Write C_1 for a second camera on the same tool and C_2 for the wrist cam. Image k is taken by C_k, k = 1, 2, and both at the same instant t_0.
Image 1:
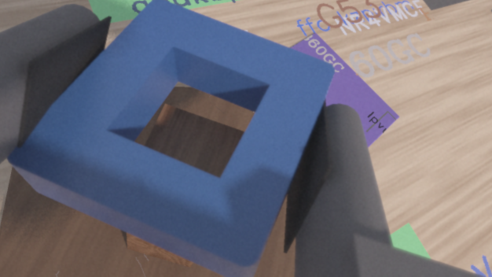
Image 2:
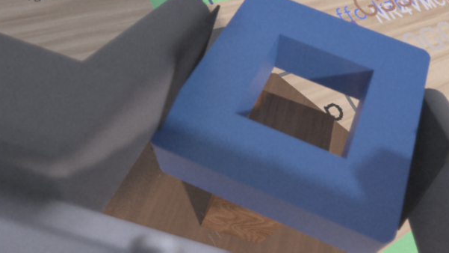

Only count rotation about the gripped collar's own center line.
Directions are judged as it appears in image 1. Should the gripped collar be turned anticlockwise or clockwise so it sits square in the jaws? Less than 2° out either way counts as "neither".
anticlockwise
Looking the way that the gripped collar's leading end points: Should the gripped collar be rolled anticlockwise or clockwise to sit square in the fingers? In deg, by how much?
anticlockwise, 8.8°
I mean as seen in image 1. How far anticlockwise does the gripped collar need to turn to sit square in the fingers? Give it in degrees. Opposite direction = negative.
+8.8
